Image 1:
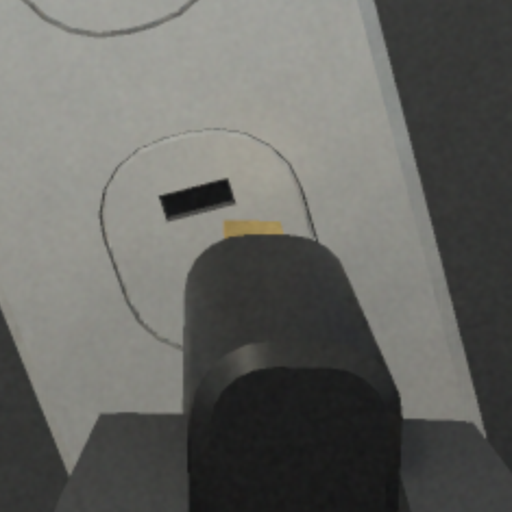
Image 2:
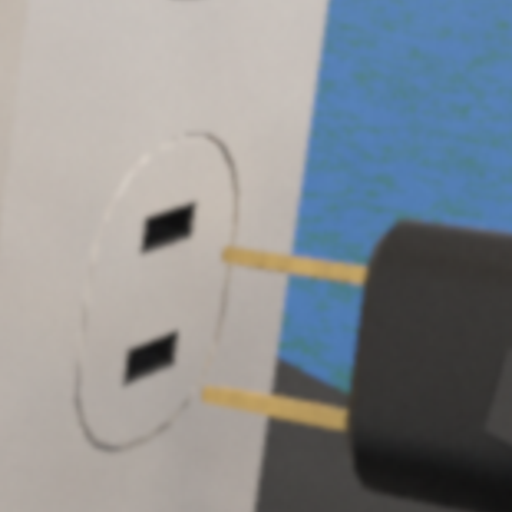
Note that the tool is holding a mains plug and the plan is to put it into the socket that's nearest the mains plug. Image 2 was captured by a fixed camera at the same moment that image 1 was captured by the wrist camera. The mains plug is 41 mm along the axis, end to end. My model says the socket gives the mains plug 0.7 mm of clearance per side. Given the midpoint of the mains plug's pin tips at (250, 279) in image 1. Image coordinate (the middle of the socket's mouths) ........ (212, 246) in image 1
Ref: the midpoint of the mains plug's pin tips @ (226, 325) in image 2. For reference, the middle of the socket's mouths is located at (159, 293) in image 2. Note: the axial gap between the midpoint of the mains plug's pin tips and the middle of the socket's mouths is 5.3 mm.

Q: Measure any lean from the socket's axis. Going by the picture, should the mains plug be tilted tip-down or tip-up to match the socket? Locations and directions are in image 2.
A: tip-up
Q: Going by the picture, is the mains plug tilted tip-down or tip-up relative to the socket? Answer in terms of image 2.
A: tip-down
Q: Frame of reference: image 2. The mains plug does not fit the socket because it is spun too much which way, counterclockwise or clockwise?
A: clockwise
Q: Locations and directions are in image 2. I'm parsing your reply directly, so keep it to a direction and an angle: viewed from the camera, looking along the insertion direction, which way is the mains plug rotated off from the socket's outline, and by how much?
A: clockwise 18°
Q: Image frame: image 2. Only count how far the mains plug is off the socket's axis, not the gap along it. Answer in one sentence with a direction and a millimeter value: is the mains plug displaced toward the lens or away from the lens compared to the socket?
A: It is displaced 4.2 mm away from the lens.
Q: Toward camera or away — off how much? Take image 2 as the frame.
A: 4.2 mm away from the camera.
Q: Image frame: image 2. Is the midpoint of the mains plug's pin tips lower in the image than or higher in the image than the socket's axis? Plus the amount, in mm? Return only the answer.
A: Lower, 0.6 mm
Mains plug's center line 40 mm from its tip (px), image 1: (294, 489)
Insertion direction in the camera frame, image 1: [0.02, -0.31, 0.95]
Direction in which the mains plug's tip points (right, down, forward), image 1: [0.00, -0.14, 0.99]
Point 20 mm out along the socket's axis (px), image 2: (345, 364)
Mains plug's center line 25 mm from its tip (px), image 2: (479, 369)
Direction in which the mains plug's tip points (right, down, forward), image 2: [-0.83, -0.04, 0.56]
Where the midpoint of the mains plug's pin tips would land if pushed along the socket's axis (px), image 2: (178, 307)
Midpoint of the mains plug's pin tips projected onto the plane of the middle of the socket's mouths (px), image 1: (247, 254)
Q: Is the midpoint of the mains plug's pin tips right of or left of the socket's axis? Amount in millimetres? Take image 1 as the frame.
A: Right, 4.0 mm
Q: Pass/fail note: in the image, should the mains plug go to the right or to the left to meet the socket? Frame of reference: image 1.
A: To the left
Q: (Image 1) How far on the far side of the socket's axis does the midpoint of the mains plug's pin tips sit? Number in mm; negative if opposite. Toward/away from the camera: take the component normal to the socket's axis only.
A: 1.4
